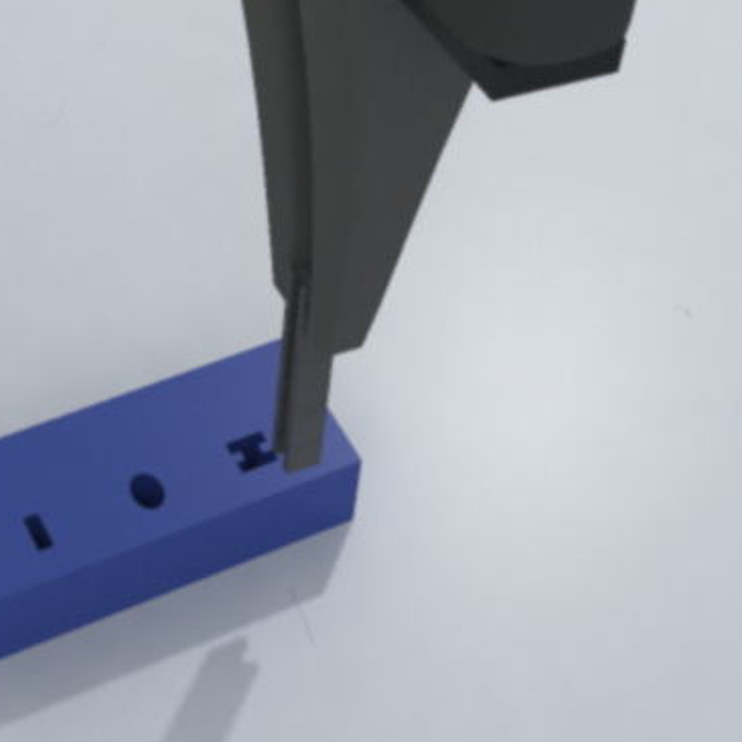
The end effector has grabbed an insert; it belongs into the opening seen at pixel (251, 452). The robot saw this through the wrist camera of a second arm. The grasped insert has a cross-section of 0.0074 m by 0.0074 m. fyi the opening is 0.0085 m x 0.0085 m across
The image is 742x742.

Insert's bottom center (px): (295, 456)
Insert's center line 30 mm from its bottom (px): (307, 349)
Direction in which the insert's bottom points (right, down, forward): [-0.06, 0.69, 0.72]
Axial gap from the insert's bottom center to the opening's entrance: 10 mm
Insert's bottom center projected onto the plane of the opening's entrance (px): (293, 484)
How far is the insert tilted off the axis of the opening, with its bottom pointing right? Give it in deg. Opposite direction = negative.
-1
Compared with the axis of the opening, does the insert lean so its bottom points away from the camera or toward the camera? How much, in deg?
Toward, 6°
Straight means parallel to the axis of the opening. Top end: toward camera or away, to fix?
toward
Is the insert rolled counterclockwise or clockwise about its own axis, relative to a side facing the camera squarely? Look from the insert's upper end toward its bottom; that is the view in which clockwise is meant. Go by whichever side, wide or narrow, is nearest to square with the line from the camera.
Counterclockwise
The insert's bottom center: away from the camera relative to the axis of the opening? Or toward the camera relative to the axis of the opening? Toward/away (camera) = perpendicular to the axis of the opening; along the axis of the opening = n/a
Toward
